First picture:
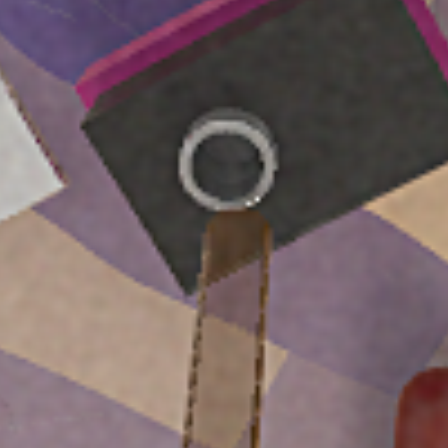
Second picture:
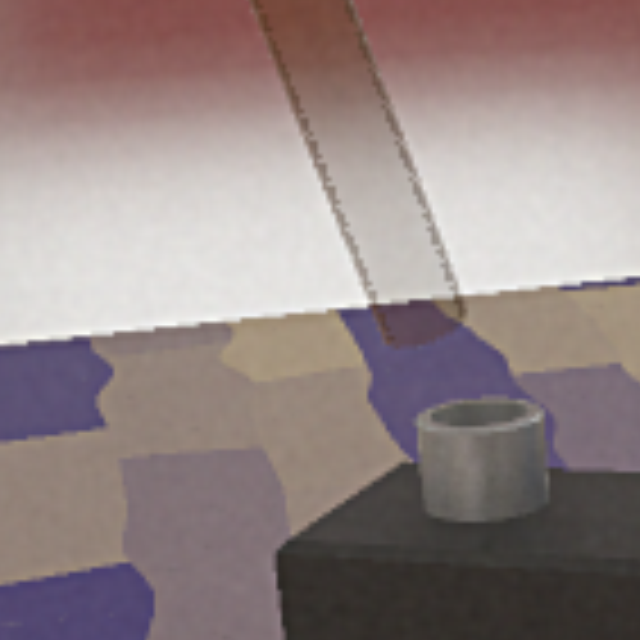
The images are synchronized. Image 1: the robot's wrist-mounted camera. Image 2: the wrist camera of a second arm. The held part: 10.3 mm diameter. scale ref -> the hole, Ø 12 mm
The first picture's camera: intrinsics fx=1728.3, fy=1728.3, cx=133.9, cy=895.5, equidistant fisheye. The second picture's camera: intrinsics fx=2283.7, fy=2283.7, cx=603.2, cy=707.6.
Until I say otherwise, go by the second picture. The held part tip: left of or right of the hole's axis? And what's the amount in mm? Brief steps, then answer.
Tip at (426, 325), hole at (479, 413)
Gap along the axis ≈ 12.6 mm
Pushed straight in, it lands at (435, 431)
Its miss has a component of 45.4 px left
Scale that way ≈ 8.41 px/mm
Offset = 45.4 / 8.41 = 5.4 mm
Final answer: left, 5.4 mm
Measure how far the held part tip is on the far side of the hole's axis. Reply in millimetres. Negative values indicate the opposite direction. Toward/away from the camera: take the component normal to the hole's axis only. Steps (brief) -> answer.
The second picture: tip at (426, 325), hole at (479, 413)
The first picture: tip at (238, 233), hole at (226, 166)
Let g be the gap along the axis, d the offset away from the second picture's camera, and s the offset to the right in the second picture
s ≈ -5.4 mm
In the second picture it looks 10.5 mm out along the axis: 0.97 g + 0.25 d = 10.5
In the first picture it looks 3.6 mm across the axis (right is positive): -0.89 d + 0.45 s = 3.6
Solving: g = 12.6 mm, d = -6.8 mm
Final answer: -6.8
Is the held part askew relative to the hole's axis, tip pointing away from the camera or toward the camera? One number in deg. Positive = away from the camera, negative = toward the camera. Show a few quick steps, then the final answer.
If it were straight, the held part would be seen about 78° from end-on
It's seen about 69° from end-on
Its back end leans 78 - 69 = 9° toward the camera, so its tip points away from the camera
Final answer: 9
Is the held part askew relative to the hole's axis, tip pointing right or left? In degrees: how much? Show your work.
Tip at (426, 325)
30 mm back along its center line: (332, 82)
If it were straight, that would be at (402, 58)
The difference has a component of 70.8 px left
At about 9.14 px/mm, that's 70.8 / 9.14 = 7.7 mm
Its back end leans asin(7.7 / 30) = 15° that way, so its tip points right
Final answer: right, 15°
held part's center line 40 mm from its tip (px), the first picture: (225, 384)
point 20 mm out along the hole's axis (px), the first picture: (222, 193)
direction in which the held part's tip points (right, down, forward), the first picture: [0.09, -0.81, 0.58]
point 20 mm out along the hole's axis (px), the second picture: (466, 247)
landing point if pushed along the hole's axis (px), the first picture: (240, 215)
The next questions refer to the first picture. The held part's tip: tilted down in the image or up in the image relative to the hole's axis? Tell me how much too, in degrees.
up, 18°
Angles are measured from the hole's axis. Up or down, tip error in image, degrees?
Up 18°
